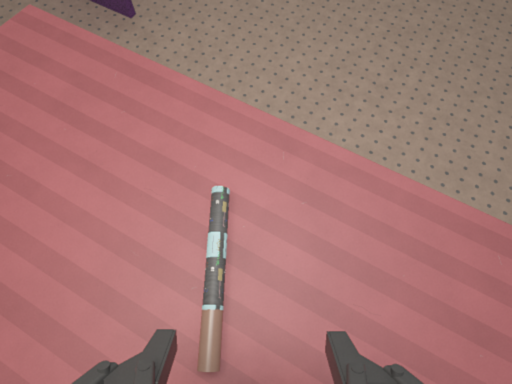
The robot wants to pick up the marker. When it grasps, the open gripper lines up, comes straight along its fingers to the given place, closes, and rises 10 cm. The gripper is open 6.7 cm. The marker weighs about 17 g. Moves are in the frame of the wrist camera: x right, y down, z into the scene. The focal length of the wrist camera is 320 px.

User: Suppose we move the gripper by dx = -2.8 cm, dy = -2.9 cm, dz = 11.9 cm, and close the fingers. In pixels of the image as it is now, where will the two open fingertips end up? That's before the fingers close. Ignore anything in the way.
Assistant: [178, 237] and [260, 238]

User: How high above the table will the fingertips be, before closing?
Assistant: 0.9 cm

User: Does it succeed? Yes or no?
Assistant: Yes

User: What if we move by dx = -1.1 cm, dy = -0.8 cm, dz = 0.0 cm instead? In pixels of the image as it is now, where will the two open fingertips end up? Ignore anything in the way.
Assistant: [151, 321] and [300, 323]
